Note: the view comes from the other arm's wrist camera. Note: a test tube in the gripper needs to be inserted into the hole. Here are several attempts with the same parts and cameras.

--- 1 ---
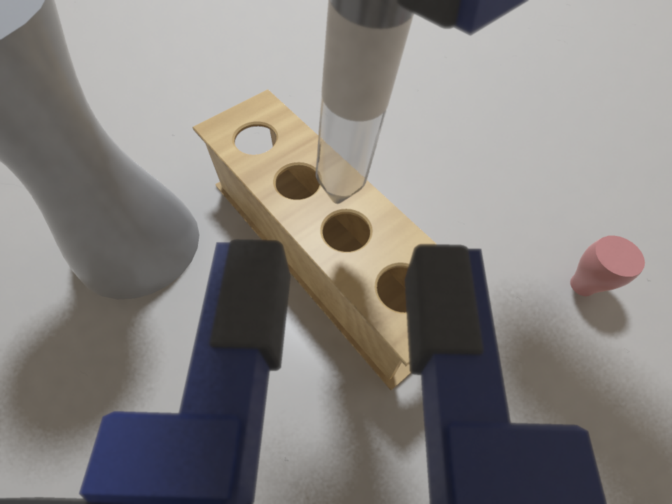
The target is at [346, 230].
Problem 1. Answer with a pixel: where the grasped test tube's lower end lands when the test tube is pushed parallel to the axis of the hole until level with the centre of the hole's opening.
[336, 237]
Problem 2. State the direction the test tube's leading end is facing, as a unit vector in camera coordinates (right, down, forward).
[-0.11, 0.40, 0.91]
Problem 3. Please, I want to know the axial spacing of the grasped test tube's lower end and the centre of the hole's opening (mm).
24 mm

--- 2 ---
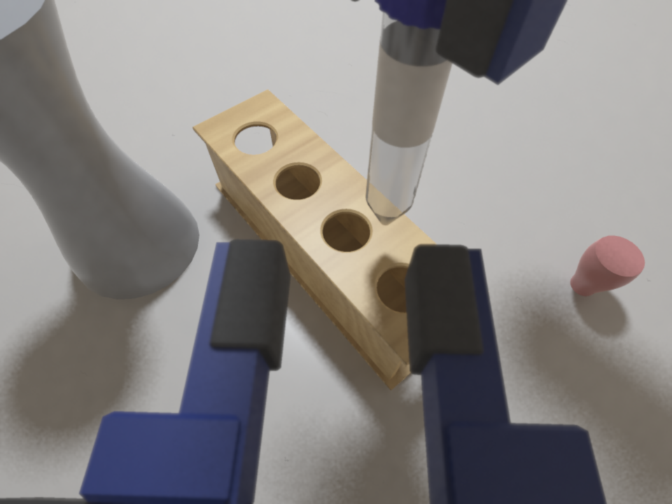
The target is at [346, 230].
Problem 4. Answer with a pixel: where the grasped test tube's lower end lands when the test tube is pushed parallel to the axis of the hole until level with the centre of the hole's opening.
[381, 241]
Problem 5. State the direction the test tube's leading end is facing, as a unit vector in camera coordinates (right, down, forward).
[-0.01, 0.47, 0.88]
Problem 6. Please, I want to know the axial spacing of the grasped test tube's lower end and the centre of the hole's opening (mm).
14 mm

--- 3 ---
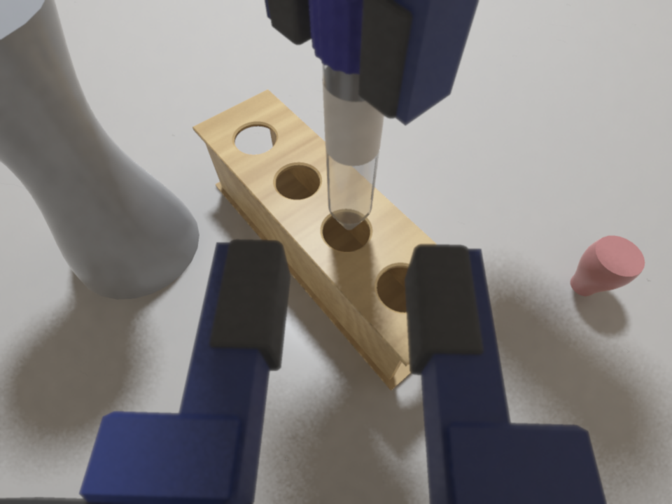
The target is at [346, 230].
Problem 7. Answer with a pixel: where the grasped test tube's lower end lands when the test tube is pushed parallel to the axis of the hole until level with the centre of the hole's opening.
[349, 227]
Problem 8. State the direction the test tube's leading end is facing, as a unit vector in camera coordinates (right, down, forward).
[-0.01, 0.45, 0.89]
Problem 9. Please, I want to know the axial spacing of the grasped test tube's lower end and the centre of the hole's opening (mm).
1 mm

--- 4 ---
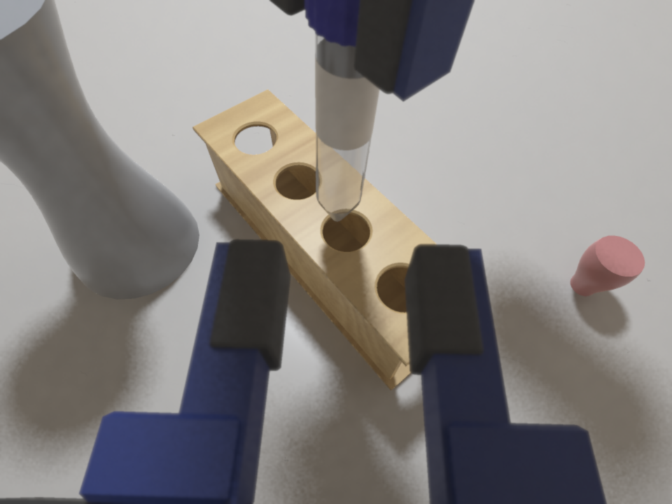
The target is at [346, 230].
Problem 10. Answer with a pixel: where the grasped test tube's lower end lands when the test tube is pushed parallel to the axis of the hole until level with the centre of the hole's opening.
[337, 227]
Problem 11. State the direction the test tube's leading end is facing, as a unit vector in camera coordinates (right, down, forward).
[-0.06, 0.45, 0.89]
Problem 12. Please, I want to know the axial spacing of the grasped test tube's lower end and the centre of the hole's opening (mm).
7 mm

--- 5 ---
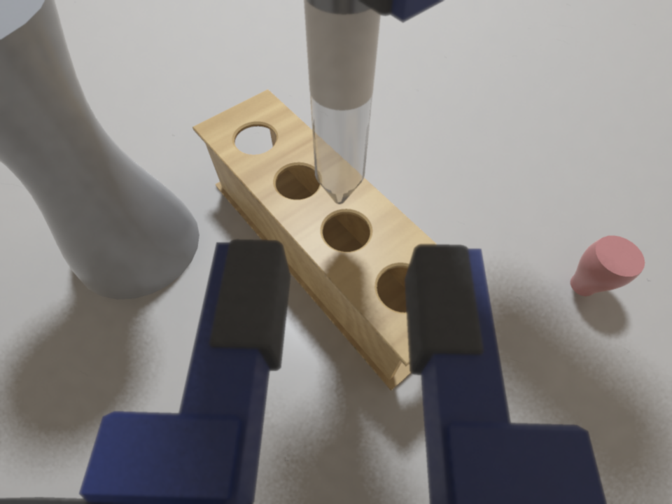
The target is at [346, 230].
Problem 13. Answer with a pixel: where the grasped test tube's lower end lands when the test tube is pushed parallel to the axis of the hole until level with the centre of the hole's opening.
[338, 231]
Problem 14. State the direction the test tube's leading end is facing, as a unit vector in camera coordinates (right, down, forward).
[-0.02, 0.49, 0.87]
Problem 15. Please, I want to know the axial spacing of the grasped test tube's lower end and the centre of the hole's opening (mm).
20 mm

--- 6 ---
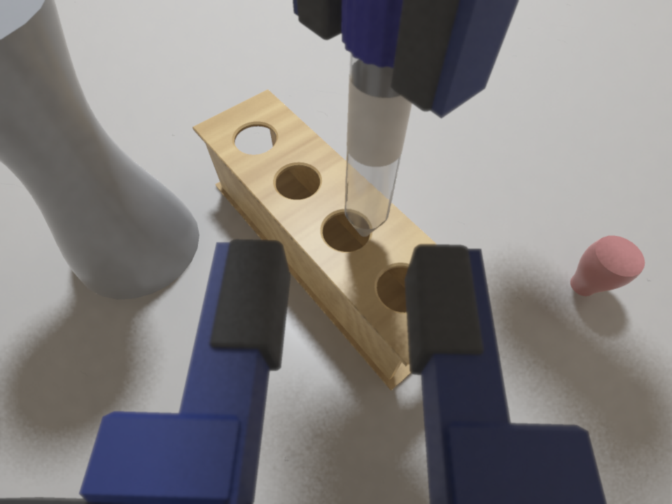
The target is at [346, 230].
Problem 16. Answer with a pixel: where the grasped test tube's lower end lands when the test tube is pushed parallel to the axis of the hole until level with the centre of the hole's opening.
[363, 236]
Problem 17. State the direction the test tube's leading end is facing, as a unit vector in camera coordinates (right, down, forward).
[-0.02, 0.49, 0.87]
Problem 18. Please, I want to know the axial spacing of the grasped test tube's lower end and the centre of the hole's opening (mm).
3 mm

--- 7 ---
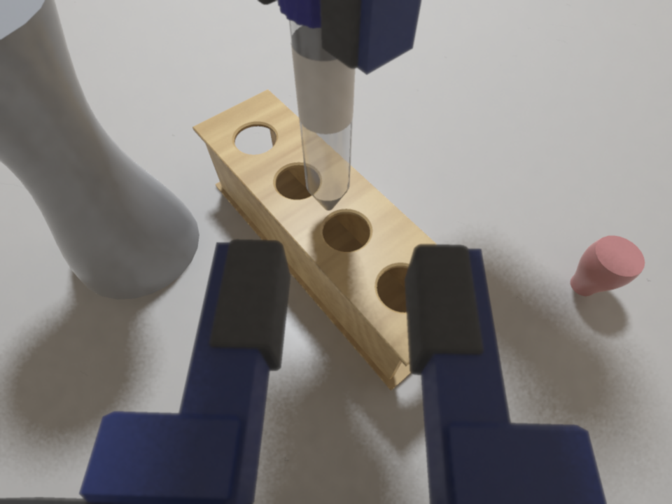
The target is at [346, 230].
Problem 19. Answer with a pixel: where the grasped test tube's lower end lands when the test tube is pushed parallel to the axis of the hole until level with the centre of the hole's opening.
[328, 213]
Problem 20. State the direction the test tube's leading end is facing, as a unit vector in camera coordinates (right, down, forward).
[-0.02, 0.48, 0.88]
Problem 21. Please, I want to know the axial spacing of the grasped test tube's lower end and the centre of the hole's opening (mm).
5 mm

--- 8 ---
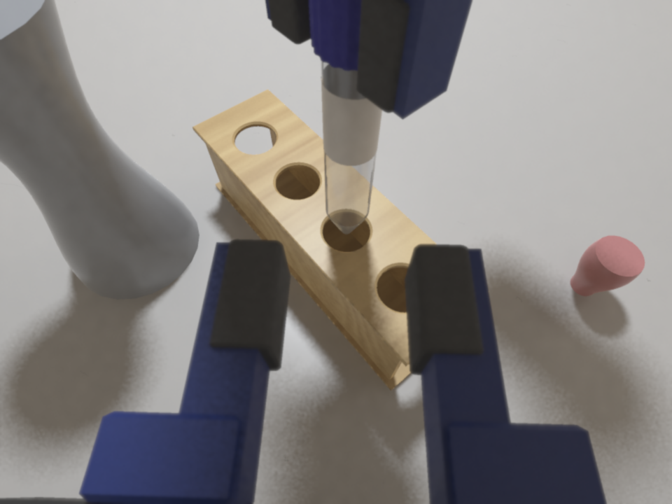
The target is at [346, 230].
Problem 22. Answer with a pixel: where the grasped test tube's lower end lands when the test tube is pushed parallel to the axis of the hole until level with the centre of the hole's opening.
[346, 230]
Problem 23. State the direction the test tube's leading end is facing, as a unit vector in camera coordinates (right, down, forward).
[-0.02, 0.49, 0.87]
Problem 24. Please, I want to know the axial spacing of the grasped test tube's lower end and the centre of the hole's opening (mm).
0 mm
